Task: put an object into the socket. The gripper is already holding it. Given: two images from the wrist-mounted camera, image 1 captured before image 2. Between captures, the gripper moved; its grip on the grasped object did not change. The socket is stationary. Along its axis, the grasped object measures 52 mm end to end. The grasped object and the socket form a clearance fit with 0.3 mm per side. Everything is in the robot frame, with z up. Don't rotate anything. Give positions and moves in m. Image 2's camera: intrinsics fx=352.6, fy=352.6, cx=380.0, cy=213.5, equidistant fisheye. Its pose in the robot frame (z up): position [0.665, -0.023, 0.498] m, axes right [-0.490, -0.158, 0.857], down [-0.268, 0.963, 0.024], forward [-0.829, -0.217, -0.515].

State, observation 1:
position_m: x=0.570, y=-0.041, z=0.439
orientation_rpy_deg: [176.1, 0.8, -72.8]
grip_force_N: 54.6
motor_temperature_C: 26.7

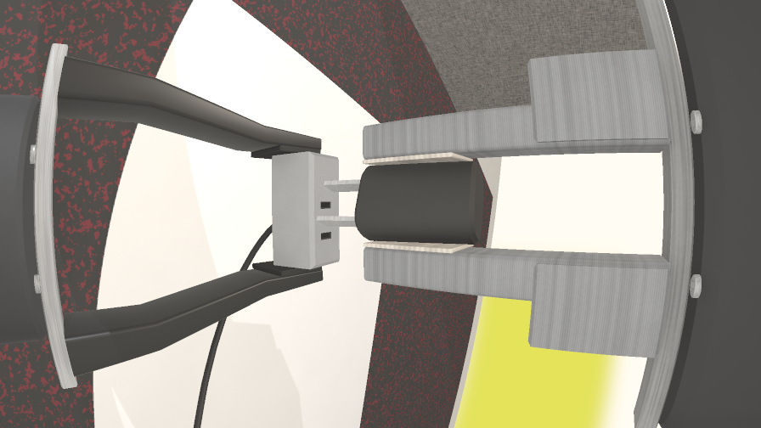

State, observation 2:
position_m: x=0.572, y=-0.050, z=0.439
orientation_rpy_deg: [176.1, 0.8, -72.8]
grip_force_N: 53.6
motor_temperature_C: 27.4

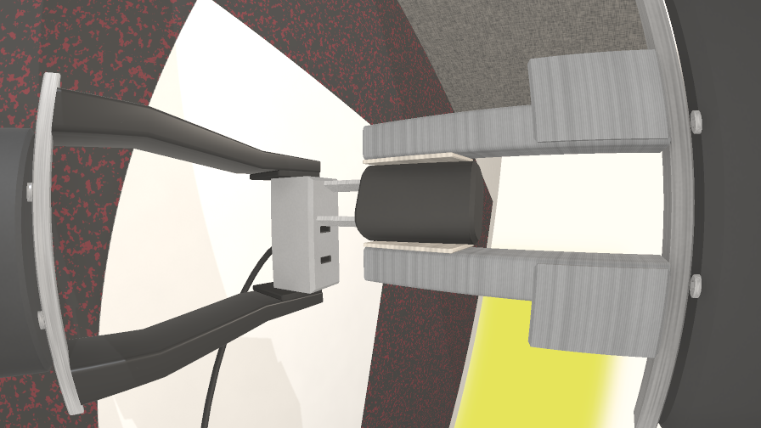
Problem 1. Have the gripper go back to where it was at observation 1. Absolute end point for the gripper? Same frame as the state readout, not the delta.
x=0.570, y=-0.041, z=0.439
